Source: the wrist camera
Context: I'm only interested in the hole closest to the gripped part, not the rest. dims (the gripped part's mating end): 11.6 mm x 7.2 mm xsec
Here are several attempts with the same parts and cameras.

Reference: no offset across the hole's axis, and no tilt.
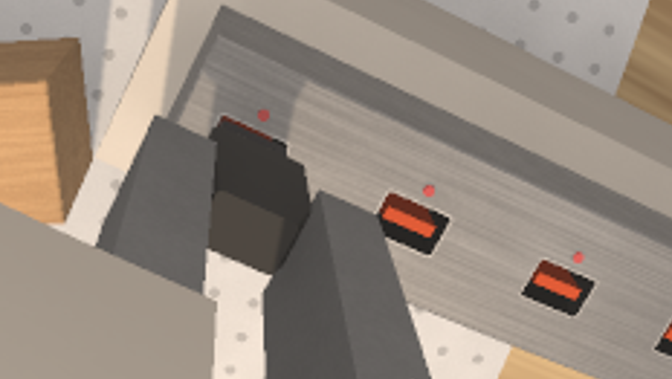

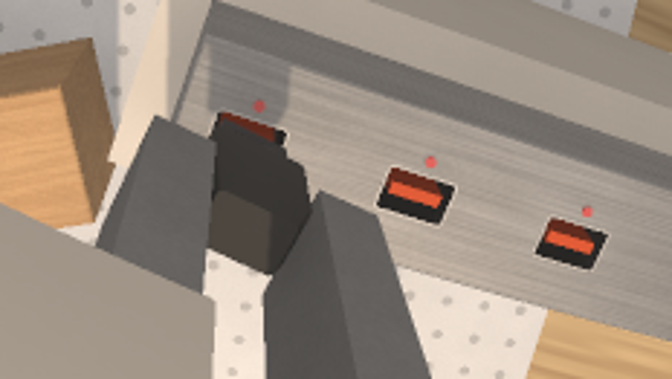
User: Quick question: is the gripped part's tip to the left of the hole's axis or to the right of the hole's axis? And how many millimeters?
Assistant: 0.0 mm
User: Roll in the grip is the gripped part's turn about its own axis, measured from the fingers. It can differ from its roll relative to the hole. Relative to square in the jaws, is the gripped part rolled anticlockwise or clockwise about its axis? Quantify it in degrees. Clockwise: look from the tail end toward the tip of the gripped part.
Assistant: clockwise, 1°
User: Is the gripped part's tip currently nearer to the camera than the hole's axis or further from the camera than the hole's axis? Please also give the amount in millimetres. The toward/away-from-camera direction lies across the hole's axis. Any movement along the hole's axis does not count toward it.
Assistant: 0.0 mm
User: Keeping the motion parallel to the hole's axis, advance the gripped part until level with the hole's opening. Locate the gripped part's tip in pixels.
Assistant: [245, 142]
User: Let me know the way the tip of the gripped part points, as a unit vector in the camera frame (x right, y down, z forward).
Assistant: [-0.02, -0.19, 0.98]
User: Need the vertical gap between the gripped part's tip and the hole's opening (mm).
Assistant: 5.0 mm

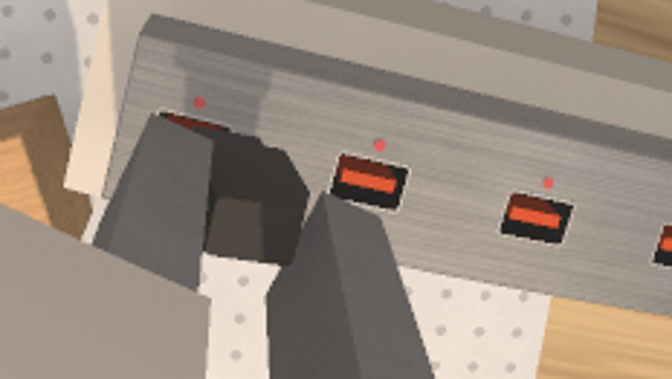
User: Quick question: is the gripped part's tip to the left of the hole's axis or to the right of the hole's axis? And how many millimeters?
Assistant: right, 5.2 mm
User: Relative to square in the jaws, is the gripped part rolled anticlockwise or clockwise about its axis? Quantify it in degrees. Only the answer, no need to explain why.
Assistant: anticlockwise, 13°
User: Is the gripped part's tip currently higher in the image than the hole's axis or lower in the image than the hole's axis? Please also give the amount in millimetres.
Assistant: lower, 1.0 mm
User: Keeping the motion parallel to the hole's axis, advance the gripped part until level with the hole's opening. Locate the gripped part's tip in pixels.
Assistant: [221, 146]
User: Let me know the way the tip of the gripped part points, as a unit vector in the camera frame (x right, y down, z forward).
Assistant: [-0.17, -0.18, 0.97]
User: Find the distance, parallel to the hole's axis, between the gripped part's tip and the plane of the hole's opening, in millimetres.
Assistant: Unclear from nearly end-on: about 0 to 17 mm. A look from the side would settle it.

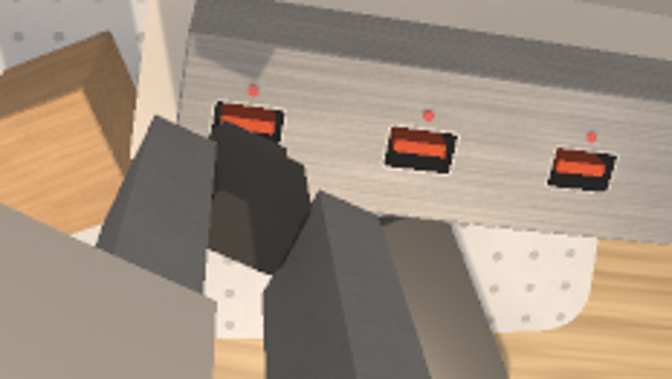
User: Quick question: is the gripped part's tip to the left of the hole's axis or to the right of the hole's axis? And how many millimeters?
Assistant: left, 0.2 mm
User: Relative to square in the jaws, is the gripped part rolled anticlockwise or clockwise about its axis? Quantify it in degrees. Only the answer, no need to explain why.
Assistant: 0°
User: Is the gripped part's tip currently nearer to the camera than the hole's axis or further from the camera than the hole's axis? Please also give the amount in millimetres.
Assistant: nearer, 0.2 mm
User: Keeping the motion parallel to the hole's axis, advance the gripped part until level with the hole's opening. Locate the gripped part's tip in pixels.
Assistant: [246, 125]
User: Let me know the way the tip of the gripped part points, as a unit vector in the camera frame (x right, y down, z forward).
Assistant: [-0.02, -0.19, 0.98]
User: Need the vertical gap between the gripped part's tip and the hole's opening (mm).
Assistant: 11.6 mm

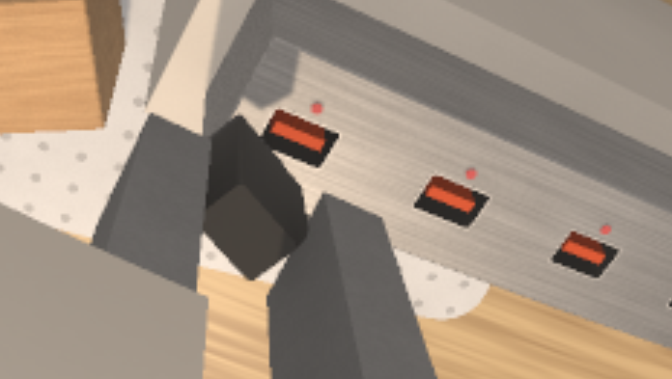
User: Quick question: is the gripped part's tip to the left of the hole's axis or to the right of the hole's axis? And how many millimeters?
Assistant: left, 8.9 mm
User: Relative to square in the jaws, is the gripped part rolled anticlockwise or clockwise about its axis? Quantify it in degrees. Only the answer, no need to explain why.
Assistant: clockwise, 25°
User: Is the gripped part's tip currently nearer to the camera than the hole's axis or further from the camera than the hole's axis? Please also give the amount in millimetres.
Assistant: nearer, 2.3 mm
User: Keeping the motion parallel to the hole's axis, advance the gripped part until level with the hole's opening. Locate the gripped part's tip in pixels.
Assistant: [245, 129]
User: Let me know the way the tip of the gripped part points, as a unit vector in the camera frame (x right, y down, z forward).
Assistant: [-0.02, -0.19, 0.98]
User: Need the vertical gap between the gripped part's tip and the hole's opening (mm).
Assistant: 7.3 mm

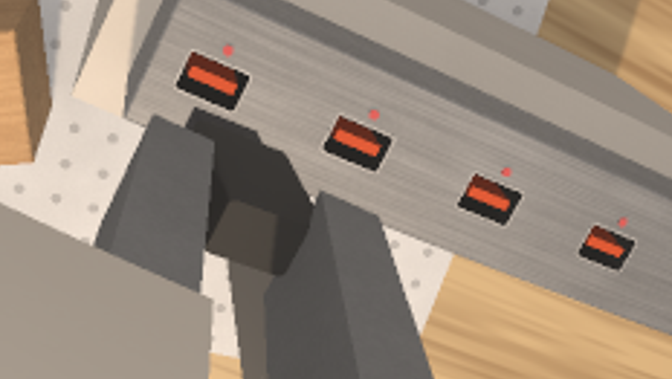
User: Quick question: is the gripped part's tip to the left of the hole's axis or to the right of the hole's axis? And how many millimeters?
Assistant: left, 0.9 mm
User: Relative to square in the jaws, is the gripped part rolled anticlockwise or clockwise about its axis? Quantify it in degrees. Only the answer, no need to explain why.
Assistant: 0°
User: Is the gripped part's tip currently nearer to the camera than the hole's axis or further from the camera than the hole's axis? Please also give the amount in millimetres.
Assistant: further, 1.3 mm
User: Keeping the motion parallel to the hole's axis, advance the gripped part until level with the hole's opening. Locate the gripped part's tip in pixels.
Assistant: [209, 89]
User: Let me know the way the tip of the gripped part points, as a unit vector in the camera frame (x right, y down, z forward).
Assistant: [-0.20, -0.28, 0.94]
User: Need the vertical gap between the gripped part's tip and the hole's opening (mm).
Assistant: 26.8 mm

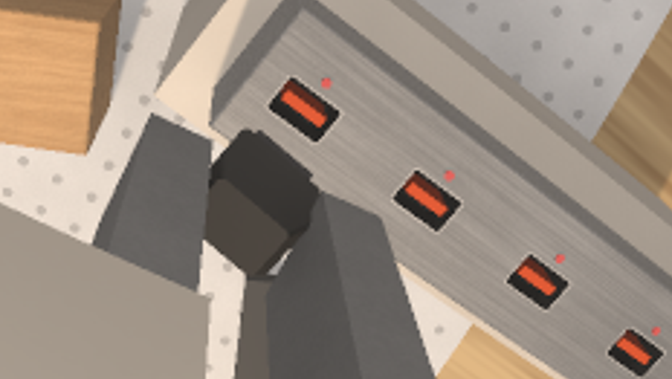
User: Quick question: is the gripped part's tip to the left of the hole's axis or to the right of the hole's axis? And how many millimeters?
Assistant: left, 6.9 mm
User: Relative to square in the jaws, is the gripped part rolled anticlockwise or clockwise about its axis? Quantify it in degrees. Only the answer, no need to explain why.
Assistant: clockwise, 13°
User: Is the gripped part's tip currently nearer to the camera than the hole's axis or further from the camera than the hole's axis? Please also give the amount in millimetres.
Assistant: further, 0.9 mm
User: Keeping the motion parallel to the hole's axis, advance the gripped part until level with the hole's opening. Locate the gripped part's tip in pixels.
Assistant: [268, 119]
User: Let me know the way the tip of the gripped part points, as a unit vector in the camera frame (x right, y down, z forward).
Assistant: [0.14, -0.09, 0.99]
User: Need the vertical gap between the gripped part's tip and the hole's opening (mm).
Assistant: 27.8 mm

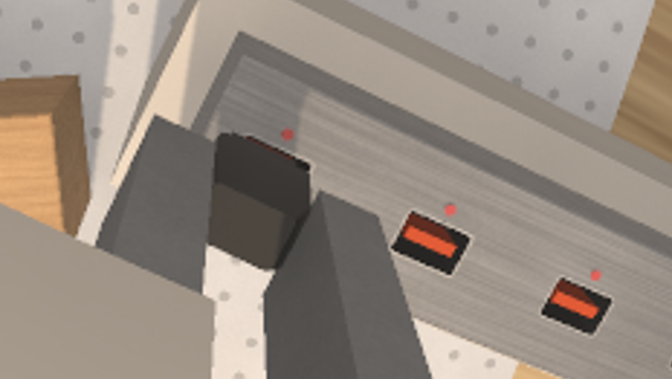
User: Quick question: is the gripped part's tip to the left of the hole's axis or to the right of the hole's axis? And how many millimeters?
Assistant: left, 2.3 mm
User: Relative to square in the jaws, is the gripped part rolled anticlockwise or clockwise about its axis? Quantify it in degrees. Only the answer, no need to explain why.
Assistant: 0°
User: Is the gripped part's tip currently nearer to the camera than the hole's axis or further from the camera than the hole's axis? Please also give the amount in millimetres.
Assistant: nearer, 1.3 mm
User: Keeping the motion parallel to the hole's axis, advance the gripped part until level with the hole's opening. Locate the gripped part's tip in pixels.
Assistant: [254, 164]
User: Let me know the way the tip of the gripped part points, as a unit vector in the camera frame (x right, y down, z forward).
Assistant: [0.03, -0.10, 0.99]
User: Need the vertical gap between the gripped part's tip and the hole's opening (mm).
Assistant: 0.7 mm
